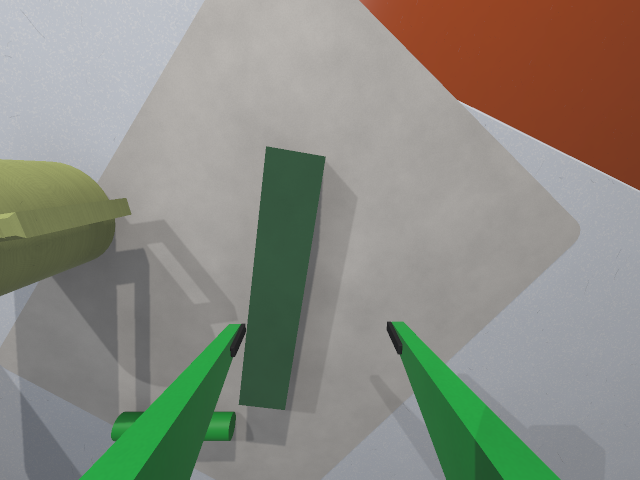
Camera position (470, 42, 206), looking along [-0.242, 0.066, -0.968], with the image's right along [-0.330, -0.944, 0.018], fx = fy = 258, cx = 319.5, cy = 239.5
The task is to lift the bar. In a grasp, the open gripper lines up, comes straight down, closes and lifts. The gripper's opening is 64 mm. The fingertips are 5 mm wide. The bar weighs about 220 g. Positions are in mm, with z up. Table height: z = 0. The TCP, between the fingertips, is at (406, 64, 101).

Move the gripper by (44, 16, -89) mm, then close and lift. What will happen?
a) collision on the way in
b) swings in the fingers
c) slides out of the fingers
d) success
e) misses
d

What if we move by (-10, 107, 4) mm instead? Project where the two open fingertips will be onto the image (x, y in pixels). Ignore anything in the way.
(44, 417) and (180, 414)

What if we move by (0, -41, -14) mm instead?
(330, 285) and (457, 284)

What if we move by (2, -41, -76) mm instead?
(325, 247) and (412, 246)

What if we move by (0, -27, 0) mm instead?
(301, 309) and (443, 307)
